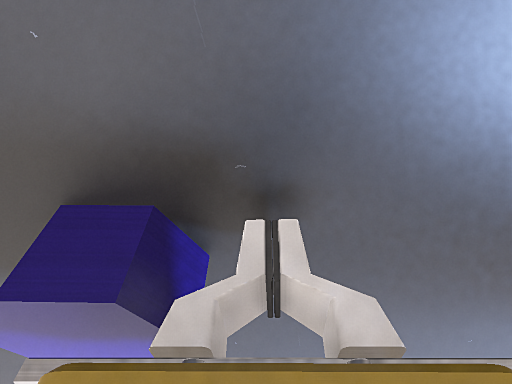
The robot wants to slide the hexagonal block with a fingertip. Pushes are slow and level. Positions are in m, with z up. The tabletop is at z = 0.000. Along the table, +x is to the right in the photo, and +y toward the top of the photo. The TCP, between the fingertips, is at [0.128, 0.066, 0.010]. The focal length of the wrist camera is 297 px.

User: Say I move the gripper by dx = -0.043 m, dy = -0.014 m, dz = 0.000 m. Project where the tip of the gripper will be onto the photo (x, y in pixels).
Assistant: [162, 261]

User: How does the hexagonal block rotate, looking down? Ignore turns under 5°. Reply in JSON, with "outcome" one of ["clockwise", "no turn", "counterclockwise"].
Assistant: {"outcome": "no turn"}
